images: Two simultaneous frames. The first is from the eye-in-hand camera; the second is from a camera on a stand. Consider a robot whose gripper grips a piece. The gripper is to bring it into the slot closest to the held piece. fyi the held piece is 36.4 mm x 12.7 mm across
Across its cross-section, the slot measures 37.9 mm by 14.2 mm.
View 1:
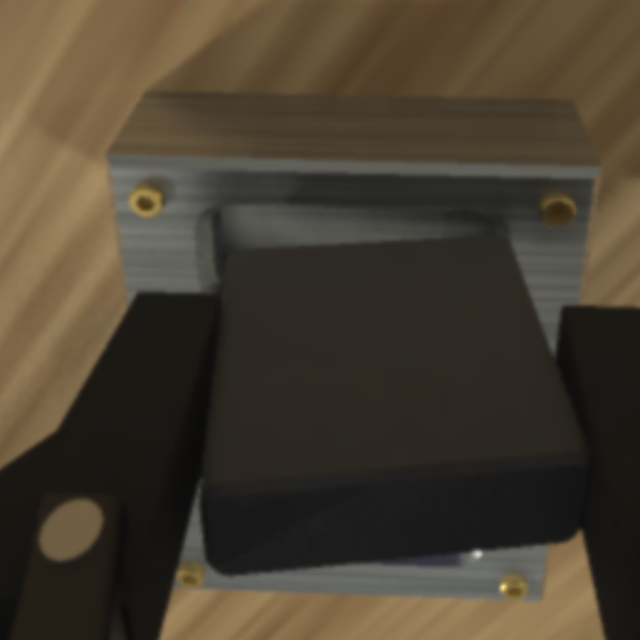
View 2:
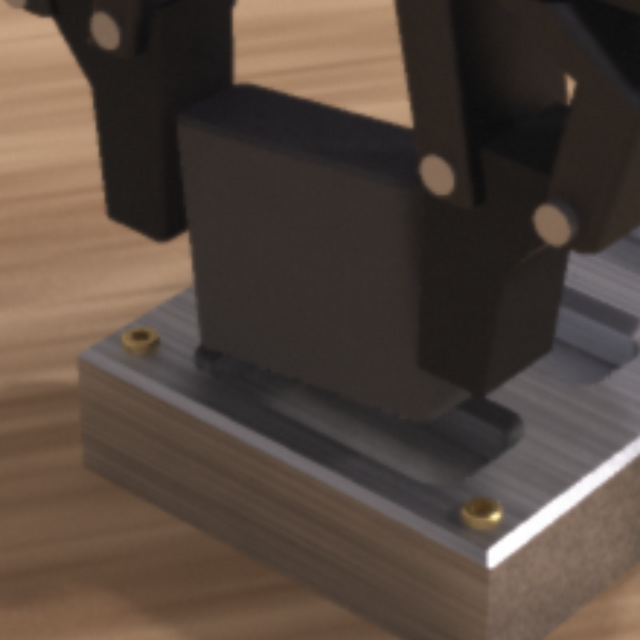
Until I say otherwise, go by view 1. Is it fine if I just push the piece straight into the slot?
Not yet. Tilt the piece's tail end 7° left, pivoting on its leading end. Move the piece 2.6 mm left. Then push it straight in.
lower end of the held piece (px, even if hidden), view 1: [370, 276]
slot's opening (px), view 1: [351, 261]
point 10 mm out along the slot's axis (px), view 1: [347, 320]
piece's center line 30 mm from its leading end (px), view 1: [400, 514]
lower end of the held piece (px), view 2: [340, 366]
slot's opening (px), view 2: [356, 391]
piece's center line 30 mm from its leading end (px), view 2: [321, 133]
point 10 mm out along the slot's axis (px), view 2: [356, 321]
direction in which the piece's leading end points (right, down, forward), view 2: [0.08, 0.88, 0.47]
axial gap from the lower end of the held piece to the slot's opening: 2.4 mm
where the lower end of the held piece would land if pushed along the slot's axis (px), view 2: [340, 382]
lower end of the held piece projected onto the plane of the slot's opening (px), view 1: [371, 263]
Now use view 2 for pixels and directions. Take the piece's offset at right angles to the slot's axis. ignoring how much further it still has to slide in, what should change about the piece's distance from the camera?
make it closer
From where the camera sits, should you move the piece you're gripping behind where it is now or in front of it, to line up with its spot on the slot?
In front
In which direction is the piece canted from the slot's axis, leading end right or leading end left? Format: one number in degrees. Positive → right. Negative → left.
4
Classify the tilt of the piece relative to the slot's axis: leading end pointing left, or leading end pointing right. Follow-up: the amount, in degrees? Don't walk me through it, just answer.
right, 4°
